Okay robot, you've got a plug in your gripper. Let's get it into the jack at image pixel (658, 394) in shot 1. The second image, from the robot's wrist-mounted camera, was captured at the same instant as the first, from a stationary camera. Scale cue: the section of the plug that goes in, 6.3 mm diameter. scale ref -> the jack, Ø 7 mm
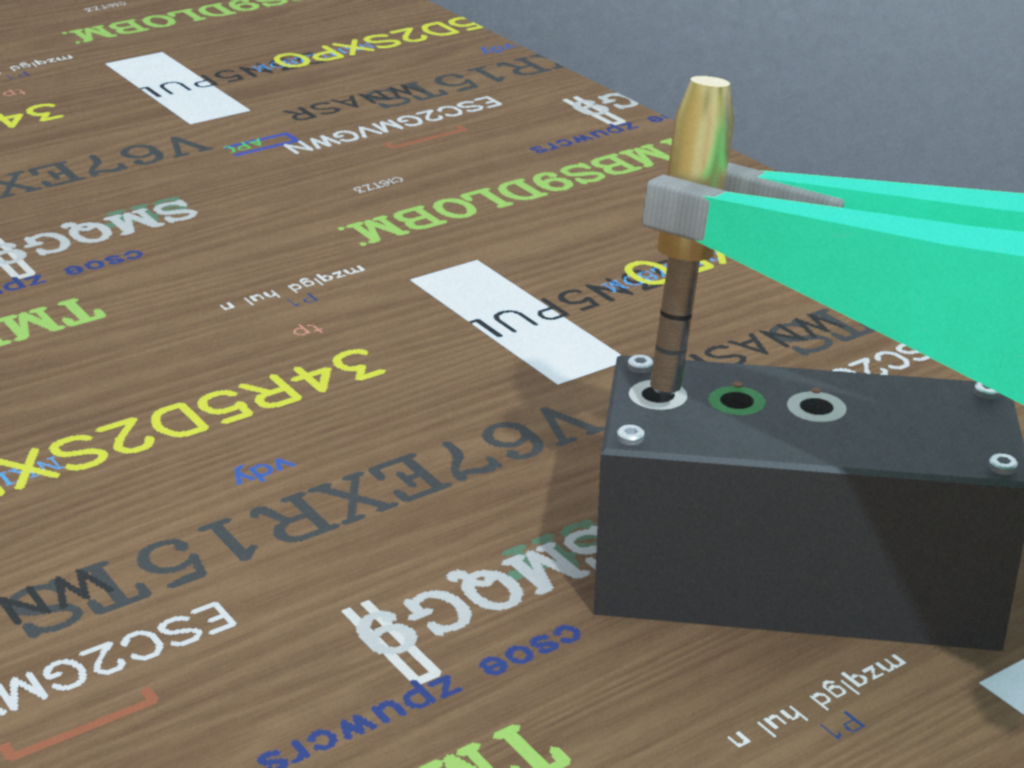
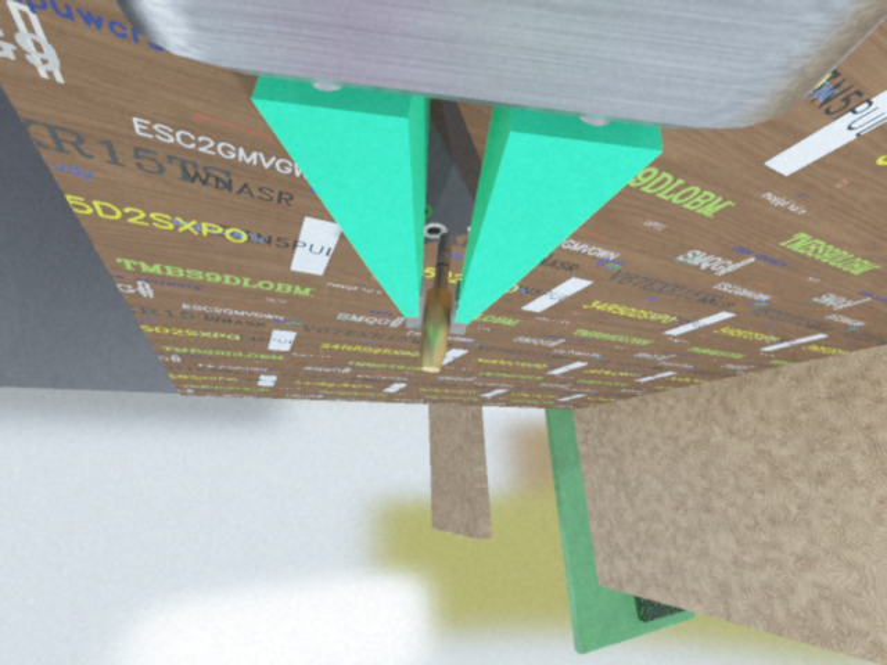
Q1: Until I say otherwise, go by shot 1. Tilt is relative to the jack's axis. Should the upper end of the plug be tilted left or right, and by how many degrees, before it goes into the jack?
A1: Left, 4 degrees
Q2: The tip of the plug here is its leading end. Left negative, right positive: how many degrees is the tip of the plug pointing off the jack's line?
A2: -4°
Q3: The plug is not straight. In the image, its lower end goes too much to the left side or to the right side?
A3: left
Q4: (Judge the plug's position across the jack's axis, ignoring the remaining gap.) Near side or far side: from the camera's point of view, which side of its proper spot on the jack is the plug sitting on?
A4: Near side
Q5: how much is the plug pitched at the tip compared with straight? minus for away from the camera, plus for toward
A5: +7°
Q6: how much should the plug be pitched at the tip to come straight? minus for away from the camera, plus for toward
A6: -7°
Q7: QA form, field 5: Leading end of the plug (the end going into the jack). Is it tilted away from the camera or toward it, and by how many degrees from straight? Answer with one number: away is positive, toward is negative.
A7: -7°
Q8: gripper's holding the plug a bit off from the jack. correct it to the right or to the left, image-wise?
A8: to the left
